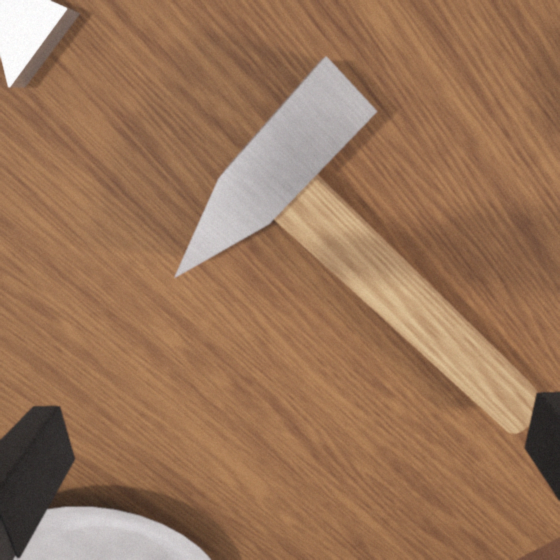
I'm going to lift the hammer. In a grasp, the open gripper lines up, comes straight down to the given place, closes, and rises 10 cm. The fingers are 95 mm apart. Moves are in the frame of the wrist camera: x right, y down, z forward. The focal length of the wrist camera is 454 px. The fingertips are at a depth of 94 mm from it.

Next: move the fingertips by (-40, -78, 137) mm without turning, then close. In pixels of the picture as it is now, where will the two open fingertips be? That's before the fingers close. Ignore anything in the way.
(115, 190) and (301, 182)

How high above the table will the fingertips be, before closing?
10 mm

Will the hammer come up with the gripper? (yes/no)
no
